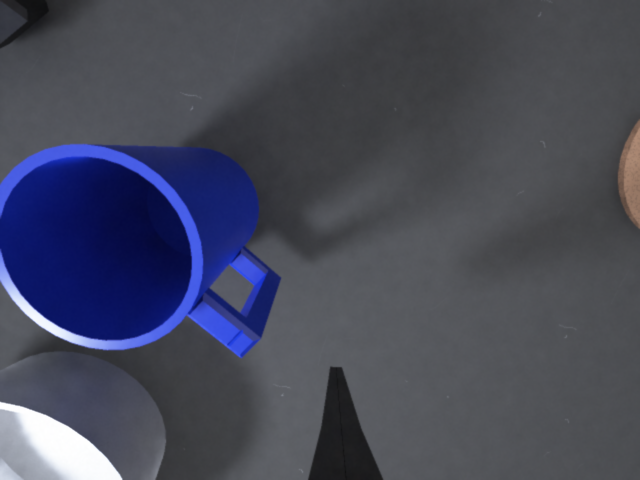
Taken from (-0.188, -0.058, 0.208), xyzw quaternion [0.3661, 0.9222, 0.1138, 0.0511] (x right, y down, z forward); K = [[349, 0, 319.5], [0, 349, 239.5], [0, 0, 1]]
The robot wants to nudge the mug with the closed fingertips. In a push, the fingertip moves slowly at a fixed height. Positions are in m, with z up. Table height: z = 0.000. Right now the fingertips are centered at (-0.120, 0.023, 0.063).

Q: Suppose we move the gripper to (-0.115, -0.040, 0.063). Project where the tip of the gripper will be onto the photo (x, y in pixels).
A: (231, 295)

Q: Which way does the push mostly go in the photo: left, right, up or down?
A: left

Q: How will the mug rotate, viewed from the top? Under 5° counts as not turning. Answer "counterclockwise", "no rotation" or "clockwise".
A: no rotation
